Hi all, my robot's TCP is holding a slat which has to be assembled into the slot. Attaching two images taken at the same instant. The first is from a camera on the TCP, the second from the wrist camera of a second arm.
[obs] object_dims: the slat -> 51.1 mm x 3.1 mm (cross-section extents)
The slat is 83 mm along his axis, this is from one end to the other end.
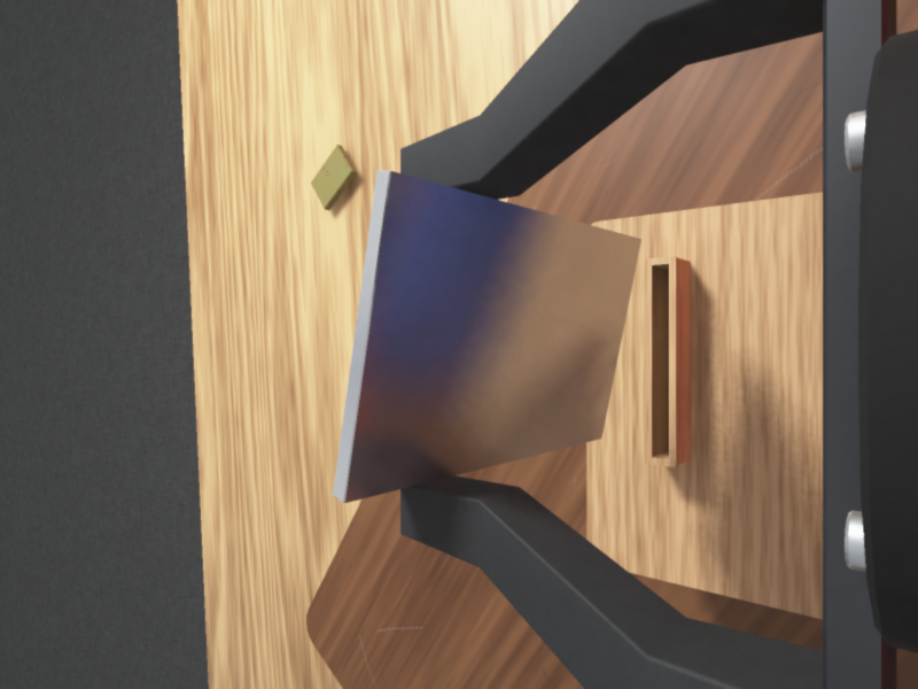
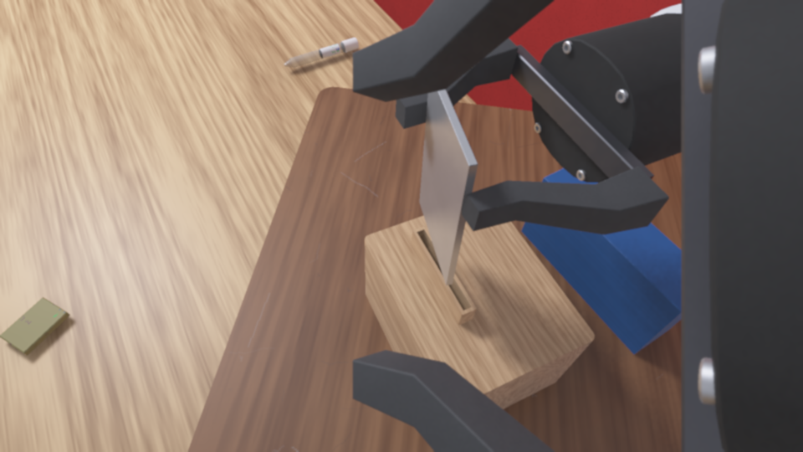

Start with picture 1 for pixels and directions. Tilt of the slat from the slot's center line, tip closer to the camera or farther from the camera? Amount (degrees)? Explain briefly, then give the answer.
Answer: If it were straight, the slat would be seen about 25° from end-on
It's seen about 27° from end-on
Its rear end leans 27 - 25 = 2° farther from the camera, so its tip points closer to the camera
Answer: Closer, 2 deg
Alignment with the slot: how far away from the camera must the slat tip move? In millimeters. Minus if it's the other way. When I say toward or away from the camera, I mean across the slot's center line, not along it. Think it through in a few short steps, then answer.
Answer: Picture 1: tip at [616, 339], slot at [660, 361]
Picture 2: tip at [434, 241], slot at [442, 267]
Let g be the gap along the axis, d the offset away from picture 1's camera, and s the offset downward in picture 1
s ≈ -6.0 mm
In picture 1 it looks 10.1 mm out along the axis: 0.36 g + 0.93 d + 0.04 s = 10.1
In picture 2 it looks 12.1 mm out along the axis: 0.54 g - 0.55 d - 0.63 s = 12.1
Solving: g = 19.2 mm, d = 3.7 mm
Answer: -3.7
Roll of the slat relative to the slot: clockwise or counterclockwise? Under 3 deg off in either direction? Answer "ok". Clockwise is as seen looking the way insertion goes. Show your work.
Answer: Across its tip, its midline runs from [596, 436] to [636, 238]
Matched to the slot, that would run from [616, 441] to [615, 238]
So it's rolled about 12° clockwise
Answer: Clockwise
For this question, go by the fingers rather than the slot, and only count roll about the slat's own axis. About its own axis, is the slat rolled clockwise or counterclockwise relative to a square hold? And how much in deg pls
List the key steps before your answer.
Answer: Across its tip, its midline runs from [596, 436] to [636, 238]
Square in the fingers, that would run from [616, 441] to [615, 238]
So it's rolled about 12° clockwise
Answer: Clockwise, 12 deg
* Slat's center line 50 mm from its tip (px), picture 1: [493, 340]
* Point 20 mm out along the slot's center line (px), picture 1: [629, 363]
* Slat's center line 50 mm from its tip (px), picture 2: [443, 174]
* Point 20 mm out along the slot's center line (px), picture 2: [447, 246]
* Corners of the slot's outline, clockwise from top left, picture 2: [416, 232], [424, 229], [471, 307], [463, 310]
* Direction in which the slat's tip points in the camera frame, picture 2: [-0.02, 0.58, 0.81]
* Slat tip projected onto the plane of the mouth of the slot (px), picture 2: [431, 261]
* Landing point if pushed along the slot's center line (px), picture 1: [646, 339]
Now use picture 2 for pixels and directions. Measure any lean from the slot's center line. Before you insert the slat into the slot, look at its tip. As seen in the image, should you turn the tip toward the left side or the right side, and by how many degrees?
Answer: The left side, 2 degrees
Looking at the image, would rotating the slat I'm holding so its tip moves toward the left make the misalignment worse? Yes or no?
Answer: No
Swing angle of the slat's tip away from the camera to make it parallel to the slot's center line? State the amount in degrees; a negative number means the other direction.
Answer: -2
